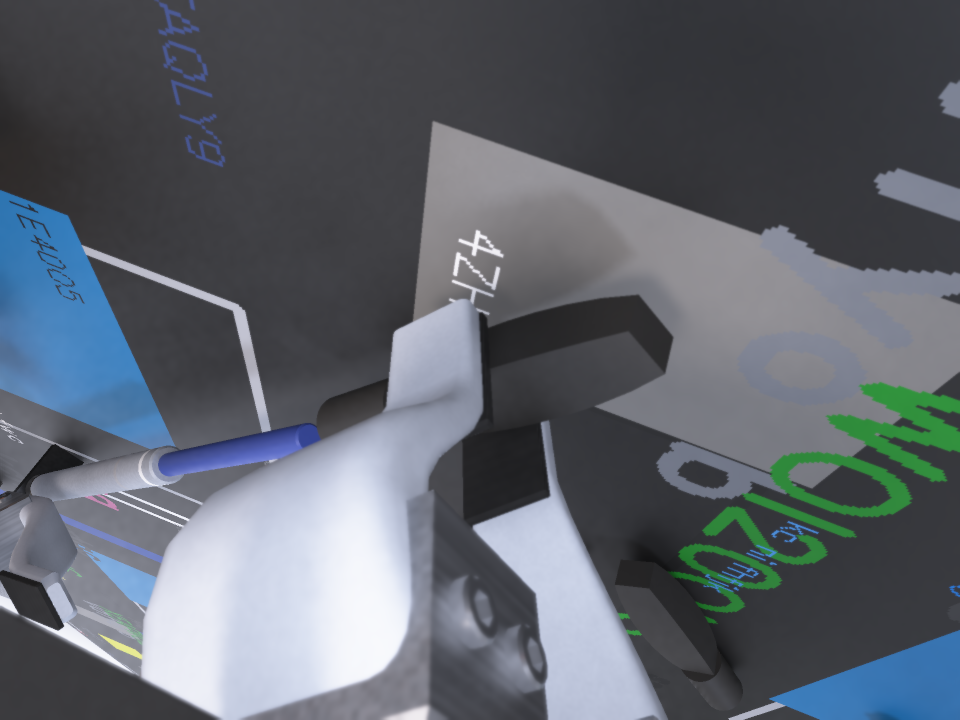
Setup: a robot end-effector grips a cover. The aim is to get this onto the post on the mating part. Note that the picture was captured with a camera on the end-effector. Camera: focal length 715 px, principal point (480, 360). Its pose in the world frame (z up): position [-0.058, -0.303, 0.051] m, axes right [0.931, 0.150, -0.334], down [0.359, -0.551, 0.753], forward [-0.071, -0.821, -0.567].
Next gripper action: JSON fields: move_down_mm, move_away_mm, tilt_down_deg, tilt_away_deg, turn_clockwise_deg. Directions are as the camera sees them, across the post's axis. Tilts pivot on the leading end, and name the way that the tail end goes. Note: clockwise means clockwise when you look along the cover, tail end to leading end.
{"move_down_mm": 1.3, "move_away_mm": -0.9, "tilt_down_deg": 3, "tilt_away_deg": 2, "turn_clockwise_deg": 0}
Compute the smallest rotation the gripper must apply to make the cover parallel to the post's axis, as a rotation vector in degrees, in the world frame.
[1, -1, -3]
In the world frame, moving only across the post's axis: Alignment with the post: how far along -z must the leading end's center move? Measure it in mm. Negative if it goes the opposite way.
-2
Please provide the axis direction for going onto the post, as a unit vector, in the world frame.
[-0.66, -0.75, 0.00]
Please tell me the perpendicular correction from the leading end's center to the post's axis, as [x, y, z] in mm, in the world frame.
[0.2, -0.2, 1.6]
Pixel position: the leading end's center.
(341, 425)
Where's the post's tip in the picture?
(309, 437)
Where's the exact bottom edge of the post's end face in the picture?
(312, 450)
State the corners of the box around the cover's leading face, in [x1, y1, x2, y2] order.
[315, 396, 364, 454]
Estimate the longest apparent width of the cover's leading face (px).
58 px
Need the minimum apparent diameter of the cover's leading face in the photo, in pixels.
49 px
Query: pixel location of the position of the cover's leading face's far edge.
(364, 420)
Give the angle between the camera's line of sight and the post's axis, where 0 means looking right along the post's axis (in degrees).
34°
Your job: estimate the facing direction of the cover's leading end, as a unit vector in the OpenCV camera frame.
[-0.69, 0.23, 0.68]
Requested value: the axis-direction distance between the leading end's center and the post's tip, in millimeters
10 mm
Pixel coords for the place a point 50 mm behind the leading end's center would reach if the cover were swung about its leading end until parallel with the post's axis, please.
(538, 385)
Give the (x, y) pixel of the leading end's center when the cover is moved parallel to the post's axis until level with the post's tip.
(312, 430)
